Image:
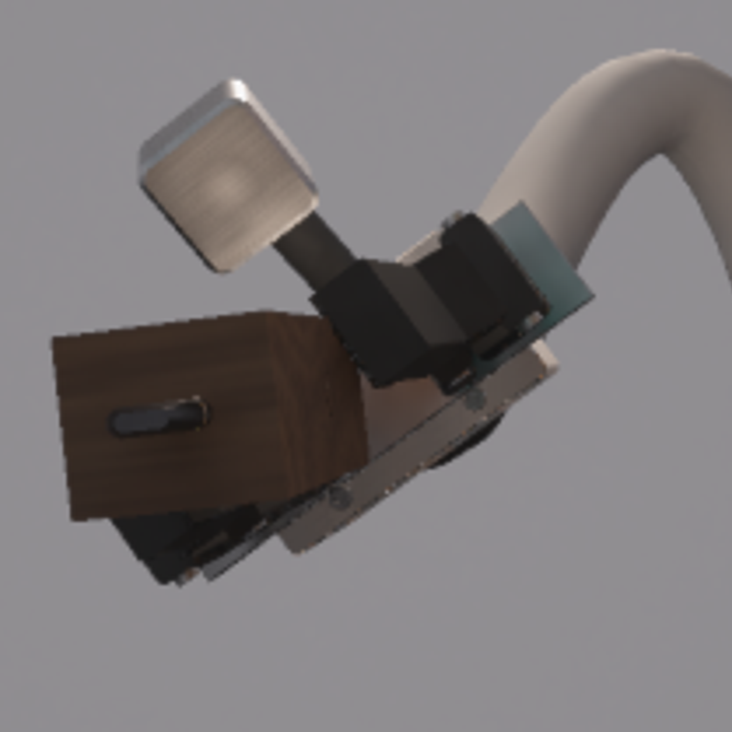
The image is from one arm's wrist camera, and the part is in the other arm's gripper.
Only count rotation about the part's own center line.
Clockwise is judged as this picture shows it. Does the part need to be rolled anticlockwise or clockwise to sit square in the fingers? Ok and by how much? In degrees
30° anticlockwise
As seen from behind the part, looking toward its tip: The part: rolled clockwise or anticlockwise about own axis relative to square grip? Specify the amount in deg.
30° anticlockwise
